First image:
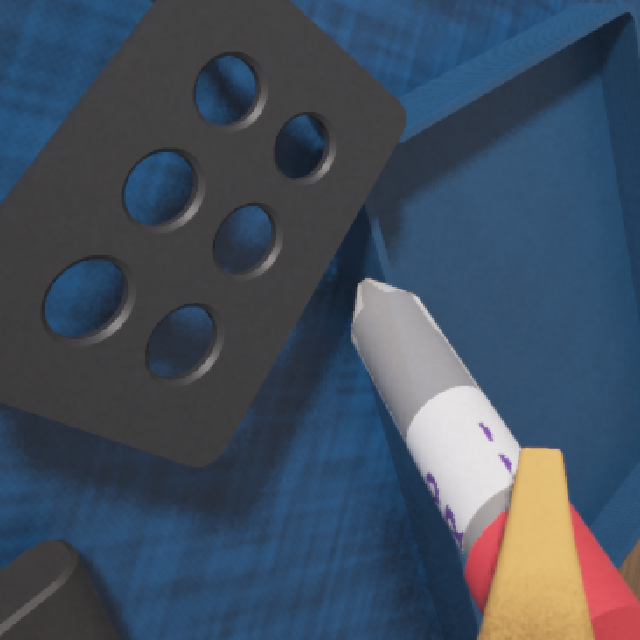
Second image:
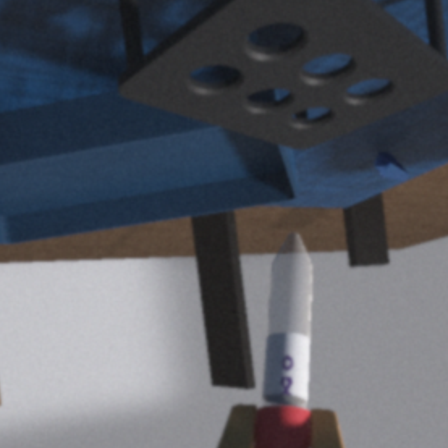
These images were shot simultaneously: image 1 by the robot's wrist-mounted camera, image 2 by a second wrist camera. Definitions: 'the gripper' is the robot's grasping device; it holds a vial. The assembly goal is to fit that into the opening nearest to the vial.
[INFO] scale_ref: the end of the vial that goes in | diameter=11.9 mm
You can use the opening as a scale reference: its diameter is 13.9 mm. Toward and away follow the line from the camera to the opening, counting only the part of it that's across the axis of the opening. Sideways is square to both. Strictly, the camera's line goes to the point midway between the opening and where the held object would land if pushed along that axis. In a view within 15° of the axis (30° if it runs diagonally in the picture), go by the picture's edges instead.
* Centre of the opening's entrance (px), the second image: (268, 101)
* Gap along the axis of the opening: 41.3 mm
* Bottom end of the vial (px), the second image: (293, 234)
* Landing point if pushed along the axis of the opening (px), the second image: (277, 95)
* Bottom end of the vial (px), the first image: (366, 286)
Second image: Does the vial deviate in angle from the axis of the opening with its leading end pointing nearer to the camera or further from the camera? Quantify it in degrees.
Further, 22.3 deg
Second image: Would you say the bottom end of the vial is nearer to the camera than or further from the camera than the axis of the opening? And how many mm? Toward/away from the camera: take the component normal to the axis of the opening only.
Nearer, 2.9 mm
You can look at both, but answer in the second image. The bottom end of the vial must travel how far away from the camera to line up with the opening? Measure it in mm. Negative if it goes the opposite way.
+2.9
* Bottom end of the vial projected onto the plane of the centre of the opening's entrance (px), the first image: (233, 234)
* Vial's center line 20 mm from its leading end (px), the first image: (410, 360)
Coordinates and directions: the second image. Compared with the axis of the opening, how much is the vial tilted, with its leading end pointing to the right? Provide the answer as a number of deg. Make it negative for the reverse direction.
+8.8
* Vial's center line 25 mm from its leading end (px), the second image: (289, 311)
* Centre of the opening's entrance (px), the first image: (249, 241)
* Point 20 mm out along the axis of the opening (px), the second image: (276, 168)
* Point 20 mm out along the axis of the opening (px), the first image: (308, 264)
